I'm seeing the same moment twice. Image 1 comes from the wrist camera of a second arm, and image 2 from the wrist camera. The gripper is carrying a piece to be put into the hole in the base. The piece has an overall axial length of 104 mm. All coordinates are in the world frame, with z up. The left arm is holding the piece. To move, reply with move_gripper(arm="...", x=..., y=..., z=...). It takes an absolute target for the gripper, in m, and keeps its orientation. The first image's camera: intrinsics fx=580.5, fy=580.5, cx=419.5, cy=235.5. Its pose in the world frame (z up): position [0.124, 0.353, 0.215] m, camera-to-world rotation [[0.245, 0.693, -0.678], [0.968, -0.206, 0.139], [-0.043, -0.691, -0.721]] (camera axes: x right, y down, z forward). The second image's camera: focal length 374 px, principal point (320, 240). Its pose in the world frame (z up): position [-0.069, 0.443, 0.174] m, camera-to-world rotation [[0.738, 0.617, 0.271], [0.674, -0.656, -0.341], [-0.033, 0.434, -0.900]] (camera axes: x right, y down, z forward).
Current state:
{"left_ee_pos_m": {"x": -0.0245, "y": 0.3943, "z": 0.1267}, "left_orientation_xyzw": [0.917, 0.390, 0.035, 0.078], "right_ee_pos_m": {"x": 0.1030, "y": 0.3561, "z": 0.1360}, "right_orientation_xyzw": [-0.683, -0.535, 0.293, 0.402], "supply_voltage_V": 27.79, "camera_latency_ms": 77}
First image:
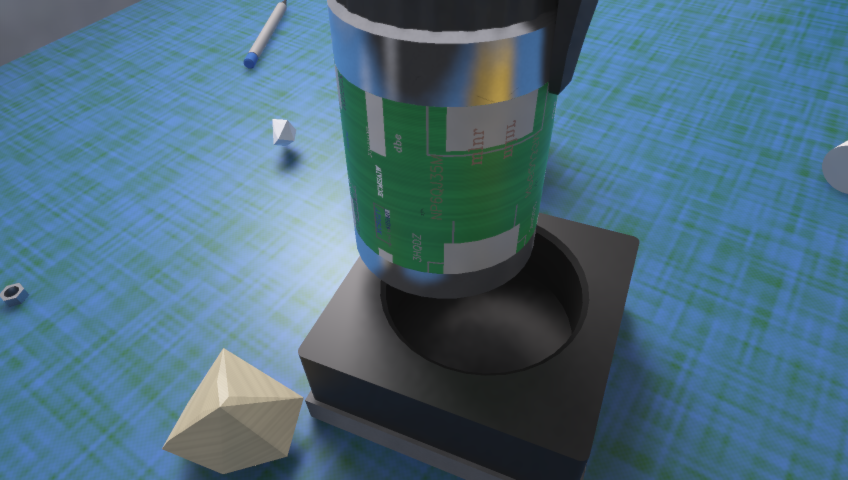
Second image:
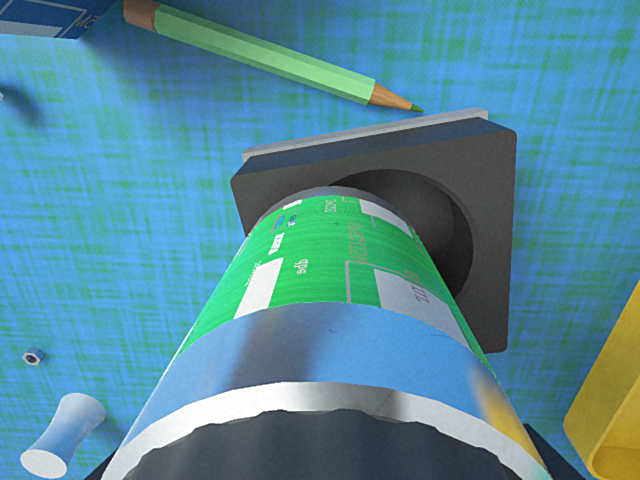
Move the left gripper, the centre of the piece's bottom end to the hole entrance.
move_gripper(arm="left", x=-0.0083, y=0.4047, z=0.1136)
